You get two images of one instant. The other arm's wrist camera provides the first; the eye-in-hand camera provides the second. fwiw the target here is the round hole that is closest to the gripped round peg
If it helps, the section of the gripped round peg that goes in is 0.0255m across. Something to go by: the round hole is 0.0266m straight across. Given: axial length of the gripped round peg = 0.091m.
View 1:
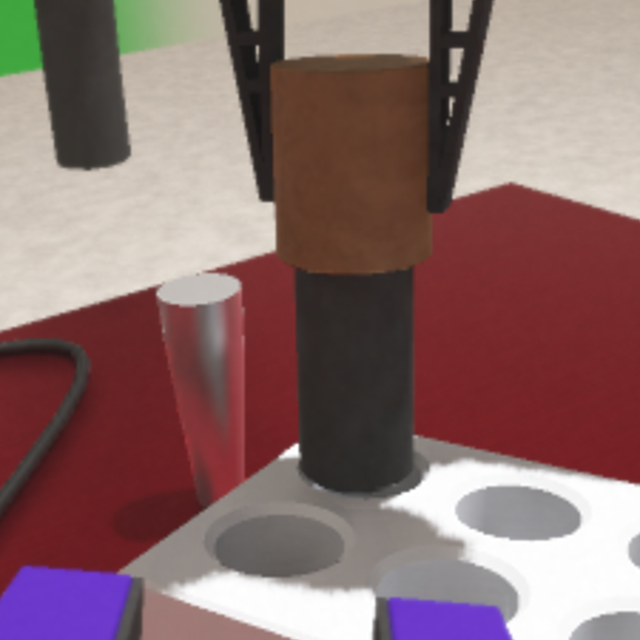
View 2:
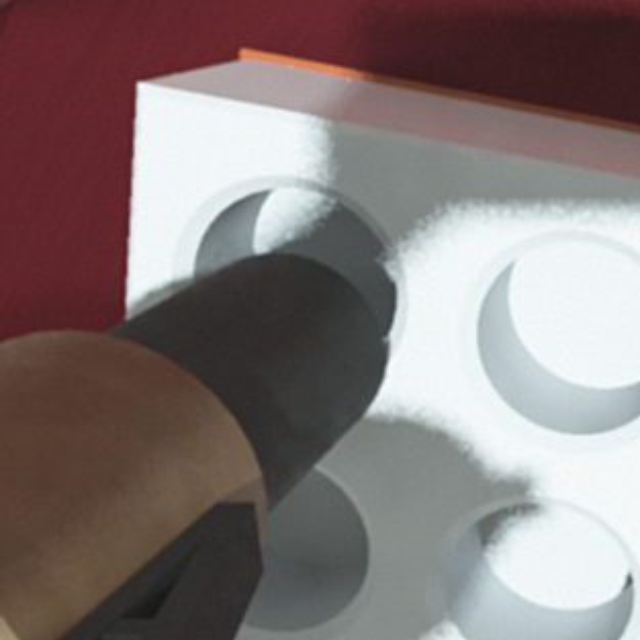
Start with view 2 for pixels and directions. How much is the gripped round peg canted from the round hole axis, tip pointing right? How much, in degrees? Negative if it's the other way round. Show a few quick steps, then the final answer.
Tip at (291, 345)
50 mm back along its center line: (100, 492)
If it were straight, that would be at (105, 490)
The difference has a component of 5.6 px left
At about 10.49 px/mm, that's 5.6 / 10.49 = 0.5 mm
Its tail end leans asin(0.5 / 50) = 1° that way, so its tip points right
Final answer: +1

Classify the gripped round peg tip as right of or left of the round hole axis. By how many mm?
right, 0.2 mm

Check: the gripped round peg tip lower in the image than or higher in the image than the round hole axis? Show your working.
Tip at (291, 345), round hole at (289, 292)
Gap along the axis ≈ 1.9 mm
Pushed straight in, it lands at (297, 341)
Its miss has a component of 48.7 px down in the image
Scale that way ≈ 7.5 px/mm
Offset = 48.7 / 7.5 = 6.5 mm
Final answer: lower

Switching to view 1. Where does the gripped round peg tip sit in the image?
(356, 471)

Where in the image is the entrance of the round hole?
(363, 467)

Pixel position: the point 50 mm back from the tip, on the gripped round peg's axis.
(354, 256)

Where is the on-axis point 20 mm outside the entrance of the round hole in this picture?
(364, 386)

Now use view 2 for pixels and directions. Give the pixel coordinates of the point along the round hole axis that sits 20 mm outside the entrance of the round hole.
(228, 334)

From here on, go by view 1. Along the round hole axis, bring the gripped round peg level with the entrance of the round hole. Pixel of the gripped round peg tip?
(356, 479)
